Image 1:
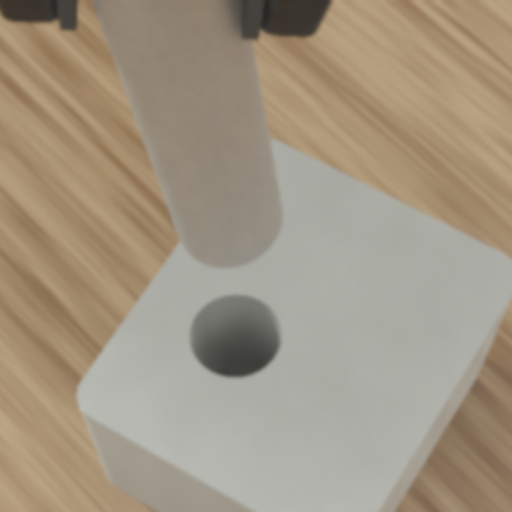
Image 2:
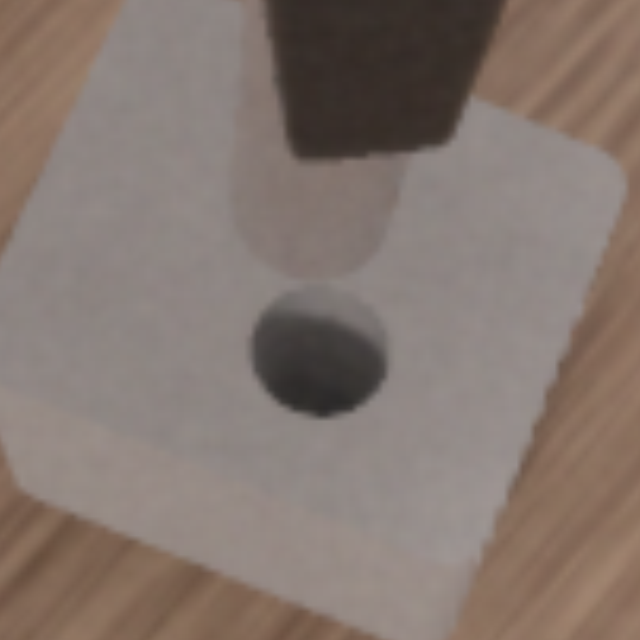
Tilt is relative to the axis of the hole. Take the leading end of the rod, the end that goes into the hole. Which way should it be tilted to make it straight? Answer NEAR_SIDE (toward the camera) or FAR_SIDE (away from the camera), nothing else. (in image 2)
NEAR_SIDE
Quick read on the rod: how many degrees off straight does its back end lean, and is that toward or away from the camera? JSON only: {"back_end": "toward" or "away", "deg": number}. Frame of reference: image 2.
{"back_end": "toward", "deg": 6}
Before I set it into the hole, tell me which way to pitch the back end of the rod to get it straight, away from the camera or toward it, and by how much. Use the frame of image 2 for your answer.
Away from the camera by 6°
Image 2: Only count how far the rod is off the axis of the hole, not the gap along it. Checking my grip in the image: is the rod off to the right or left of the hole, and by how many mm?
Left, 1.5 mm
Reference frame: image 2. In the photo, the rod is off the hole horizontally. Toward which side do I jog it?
The right side
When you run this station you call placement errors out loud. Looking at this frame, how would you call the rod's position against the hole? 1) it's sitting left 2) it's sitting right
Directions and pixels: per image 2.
1
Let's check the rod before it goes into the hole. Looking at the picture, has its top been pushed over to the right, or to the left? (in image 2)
Right
